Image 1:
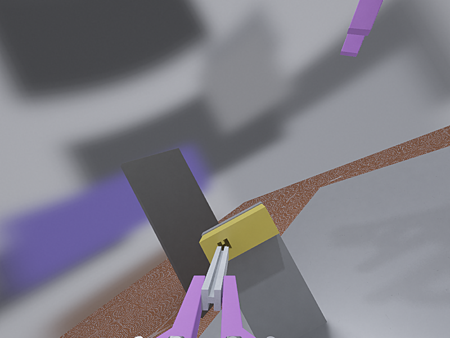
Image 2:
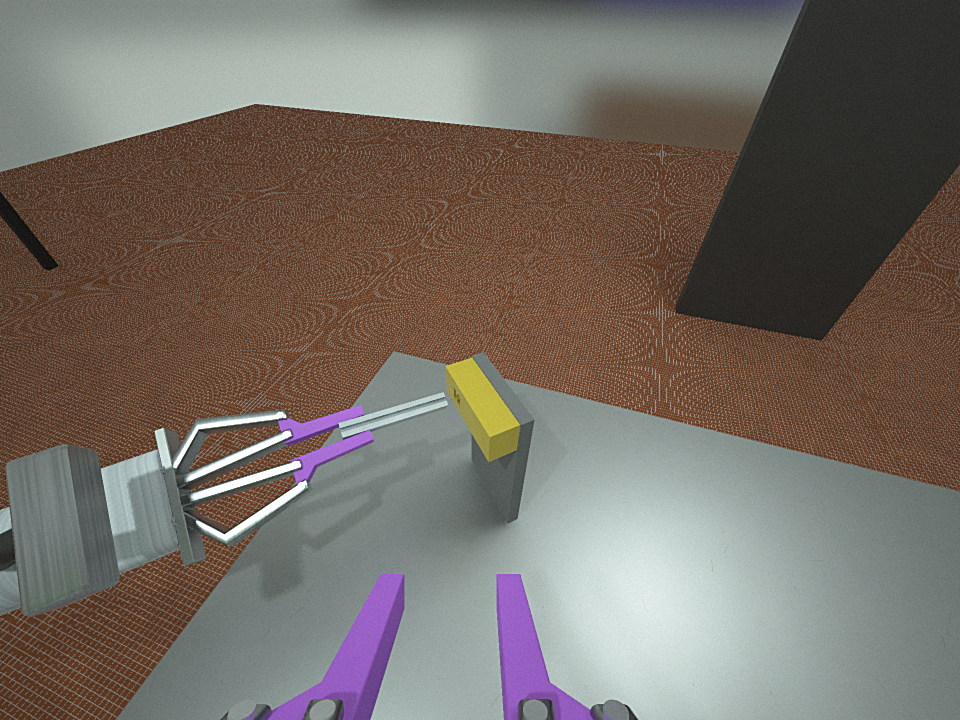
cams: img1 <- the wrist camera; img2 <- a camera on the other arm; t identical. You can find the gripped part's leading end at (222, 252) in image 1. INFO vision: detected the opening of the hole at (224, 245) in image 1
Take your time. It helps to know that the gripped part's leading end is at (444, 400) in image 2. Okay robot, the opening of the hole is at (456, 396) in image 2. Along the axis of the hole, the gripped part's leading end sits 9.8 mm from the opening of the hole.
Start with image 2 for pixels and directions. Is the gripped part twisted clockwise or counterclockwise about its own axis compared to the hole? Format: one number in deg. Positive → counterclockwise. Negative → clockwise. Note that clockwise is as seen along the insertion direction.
-28

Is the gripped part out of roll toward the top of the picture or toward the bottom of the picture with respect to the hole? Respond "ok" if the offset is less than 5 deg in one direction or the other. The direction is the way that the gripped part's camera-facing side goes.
down

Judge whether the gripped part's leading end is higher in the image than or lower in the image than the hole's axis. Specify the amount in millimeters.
higher, 1 mm

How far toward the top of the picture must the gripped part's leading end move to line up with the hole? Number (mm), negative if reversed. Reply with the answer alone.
-1

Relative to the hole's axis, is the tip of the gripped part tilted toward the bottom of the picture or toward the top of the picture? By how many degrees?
down, 3 deg

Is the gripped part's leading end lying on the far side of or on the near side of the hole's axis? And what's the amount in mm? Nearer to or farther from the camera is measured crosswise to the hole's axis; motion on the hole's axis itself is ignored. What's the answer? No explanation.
far side, 3 mm

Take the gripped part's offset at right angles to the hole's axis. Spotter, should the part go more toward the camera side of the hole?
Yes

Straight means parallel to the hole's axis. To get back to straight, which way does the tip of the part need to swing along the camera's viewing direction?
Toward the camera

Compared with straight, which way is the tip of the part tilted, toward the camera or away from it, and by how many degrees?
Away from the camera, 3°
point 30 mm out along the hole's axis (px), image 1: (223, 257)
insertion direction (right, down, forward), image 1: [0.02, 0.03, 1.00]
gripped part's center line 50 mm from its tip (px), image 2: (383, 418)
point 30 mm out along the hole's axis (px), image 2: (421, 409)
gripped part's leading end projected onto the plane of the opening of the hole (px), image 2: (455, 396)
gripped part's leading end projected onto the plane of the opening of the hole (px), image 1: (223, 248)

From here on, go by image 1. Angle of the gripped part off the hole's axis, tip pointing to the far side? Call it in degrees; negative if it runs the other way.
+3

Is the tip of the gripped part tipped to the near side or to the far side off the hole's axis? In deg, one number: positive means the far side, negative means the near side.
+3
